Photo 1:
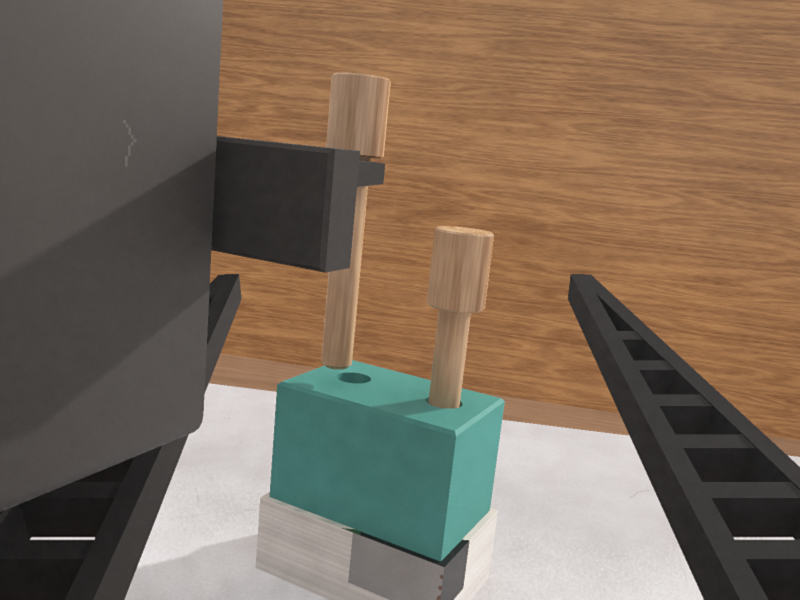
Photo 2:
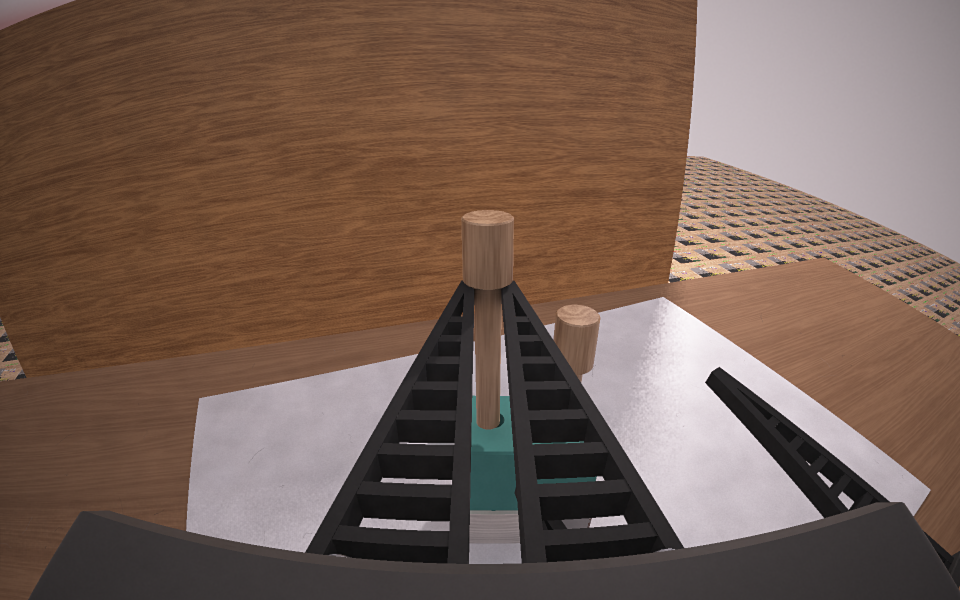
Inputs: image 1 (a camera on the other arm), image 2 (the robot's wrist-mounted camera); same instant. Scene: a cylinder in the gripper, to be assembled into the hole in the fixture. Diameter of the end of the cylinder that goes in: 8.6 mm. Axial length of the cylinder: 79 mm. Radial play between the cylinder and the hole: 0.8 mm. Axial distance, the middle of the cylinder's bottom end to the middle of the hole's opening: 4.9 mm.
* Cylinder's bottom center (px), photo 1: [336, 366]
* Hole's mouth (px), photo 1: [353, 377]
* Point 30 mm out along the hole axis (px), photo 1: [362, 276]
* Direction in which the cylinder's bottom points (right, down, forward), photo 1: [-0.10, 0.98, 0.19]
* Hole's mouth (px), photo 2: [491, 419]
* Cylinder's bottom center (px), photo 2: [488, 424]
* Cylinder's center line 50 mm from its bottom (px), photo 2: [487, 304]
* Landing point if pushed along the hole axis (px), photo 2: [487, 433]
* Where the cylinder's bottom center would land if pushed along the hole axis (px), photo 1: [334, 382]
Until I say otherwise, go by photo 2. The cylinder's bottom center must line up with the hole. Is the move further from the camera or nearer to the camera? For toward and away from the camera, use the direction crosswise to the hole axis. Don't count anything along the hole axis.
Further
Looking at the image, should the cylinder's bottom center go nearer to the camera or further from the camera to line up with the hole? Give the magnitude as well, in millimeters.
Further, 8 mm
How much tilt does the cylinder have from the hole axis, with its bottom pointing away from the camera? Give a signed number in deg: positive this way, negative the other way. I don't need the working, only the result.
-1.1
